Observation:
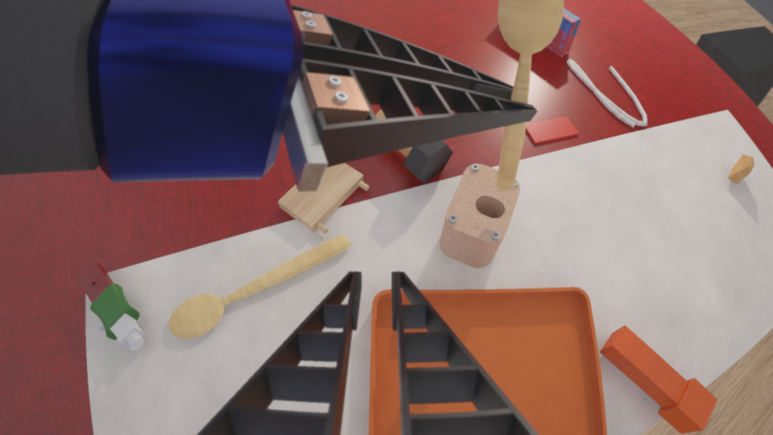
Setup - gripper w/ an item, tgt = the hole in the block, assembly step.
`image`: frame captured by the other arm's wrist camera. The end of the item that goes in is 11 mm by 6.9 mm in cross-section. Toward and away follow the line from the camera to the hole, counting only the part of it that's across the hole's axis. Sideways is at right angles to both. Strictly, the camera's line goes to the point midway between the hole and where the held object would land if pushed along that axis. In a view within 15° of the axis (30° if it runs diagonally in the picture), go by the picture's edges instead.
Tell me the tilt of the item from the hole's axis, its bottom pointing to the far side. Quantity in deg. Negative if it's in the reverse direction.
-3

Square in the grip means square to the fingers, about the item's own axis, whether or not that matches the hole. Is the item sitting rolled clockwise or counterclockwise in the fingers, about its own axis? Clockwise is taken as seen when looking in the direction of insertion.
Clockwise

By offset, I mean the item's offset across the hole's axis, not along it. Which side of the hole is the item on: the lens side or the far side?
the far side

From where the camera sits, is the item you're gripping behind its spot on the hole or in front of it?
Behind

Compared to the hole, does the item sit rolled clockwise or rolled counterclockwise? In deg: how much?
20 degrees counterclockwise

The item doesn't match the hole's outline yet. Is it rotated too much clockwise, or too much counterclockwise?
It's rotated too much counterclockwise.
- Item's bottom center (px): (504, 189)
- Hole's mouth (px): (490, 206)
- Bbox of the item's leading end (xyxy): [498, 186, 509, 192]
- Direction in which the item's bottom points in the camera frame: [0.09, 0.60, 0.80]
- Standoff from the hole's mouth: 11.4 mm
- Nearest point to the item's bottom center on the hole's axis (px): (494, 196)
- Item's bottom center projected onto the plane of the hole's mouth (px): (499, 199)
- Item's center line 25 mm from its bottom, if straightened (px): (514, 163)
